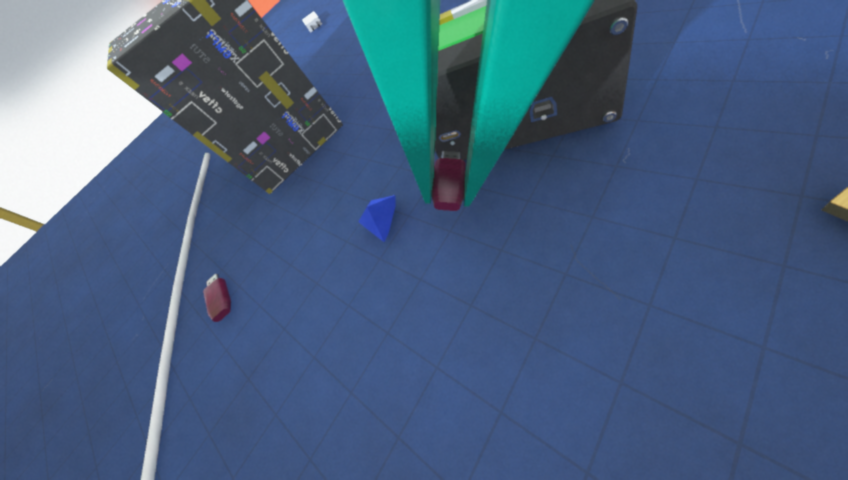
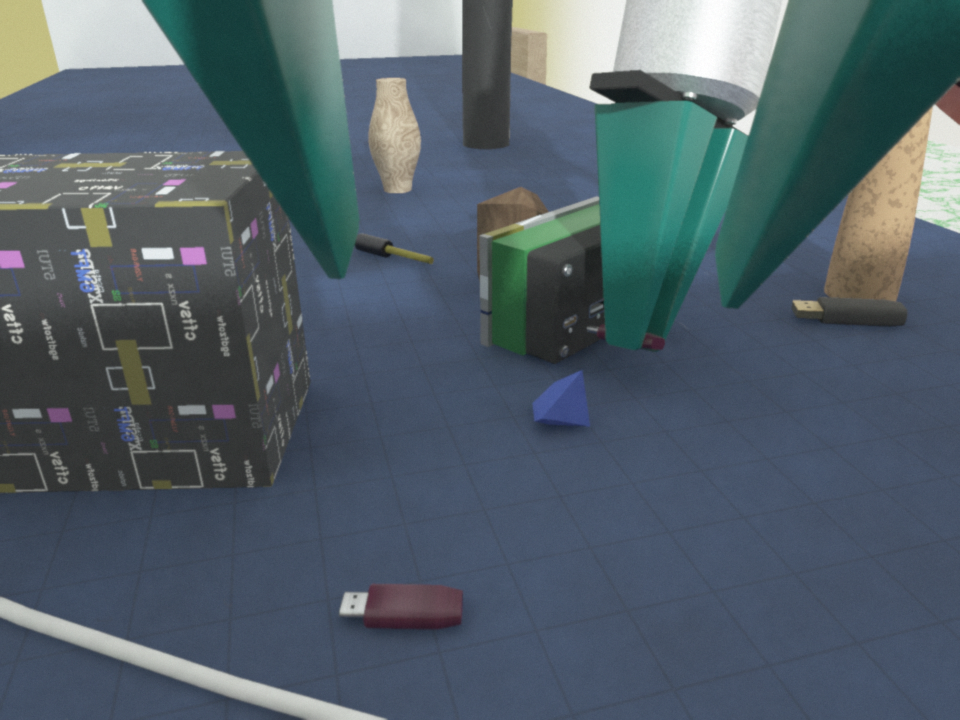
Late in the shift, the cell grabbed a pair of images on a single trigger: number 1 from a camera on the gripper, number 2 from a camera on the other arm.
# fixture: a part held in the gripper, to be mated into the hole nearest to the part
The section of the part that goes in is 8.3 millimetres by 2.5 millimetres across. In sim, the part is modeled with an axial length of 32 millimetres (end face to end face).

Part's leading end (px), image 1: (451, 153)
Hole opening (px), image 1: (449, 136)
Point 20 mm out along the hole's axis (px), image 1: (449, 167)
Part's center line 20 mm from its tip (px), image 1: (448, 184)
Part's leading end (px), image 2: (592, 329)
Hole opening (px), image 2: (570, 321)
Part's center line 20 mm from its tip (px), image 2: (631, 337)
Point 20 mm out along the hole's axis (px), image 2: (608, 334)
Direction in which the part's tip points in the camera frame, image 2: [-0.71, -0.20, 0.67]
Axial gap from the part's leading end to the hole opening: 11.1 mm
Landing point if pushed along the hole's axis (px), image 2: (571, 321)
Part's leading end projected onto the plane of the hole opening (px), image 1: (451, 136)
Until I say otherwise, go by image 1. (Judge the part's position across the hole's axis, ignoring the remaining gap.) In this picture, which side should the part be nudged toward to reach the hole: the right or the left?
It should be nudged toward the left.
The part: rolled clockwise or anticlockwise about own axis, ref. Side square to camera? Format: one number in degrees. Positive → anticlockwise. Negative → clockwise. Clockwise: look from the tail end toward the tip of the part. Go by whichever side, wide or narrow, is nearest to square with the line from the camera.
0
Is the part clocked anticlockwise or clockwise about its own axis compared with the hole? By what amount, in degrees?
22° clockwise
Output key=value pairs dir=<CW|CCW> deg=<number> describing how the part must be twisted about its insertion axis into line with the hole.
dir=CCW deg=22
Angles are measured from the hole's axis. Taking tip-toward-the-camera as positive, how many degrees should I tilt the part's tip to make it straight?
6 degrees
